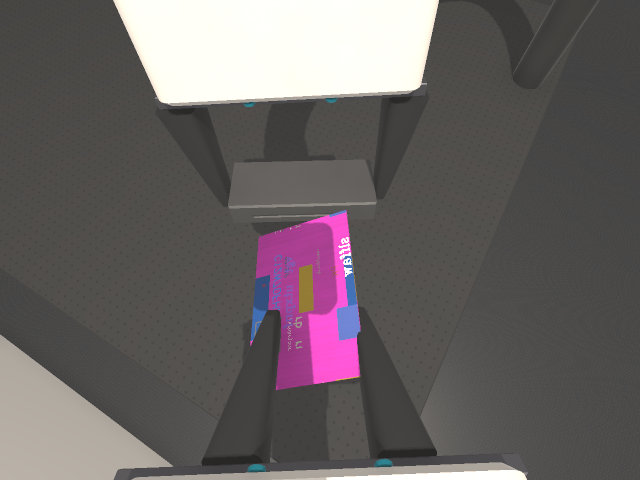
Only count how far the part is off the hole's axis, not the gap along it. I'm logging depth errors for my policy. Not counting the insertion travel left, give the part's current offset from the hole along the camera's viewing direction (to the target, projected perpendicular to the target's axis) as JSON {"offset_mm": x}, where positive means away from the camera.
{"offset_mm": -3.6}

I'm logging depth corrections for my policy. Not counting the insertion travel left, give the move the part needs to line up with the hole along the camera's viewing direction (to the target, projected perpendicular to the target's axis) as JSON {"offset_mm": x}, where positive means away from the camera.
{"offset_mm": 3.6}

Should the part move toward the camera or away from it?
away

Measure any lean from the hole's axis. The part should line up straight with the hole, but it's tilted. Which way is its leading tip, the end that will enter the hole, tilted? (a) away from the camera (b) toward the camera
a

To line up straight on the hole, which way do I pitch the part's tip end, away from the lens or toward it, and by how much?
Toward the lens, 2.4°

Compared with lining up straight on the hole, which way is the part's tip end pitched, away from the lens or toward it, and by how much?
Away from the lens, 2.4°

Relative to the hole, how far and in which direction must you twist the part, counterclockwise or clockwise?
Twist it 22.9° clockwise.

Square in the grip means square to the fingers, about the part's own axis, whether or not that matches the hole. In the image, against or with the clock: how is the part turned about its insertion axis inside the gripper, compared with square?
against the clock

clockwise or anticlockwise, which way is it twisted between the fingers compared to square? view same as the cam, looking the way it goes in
anticlockwise

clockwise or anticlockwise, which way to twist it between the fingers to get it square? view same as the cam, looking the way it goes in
clockwise
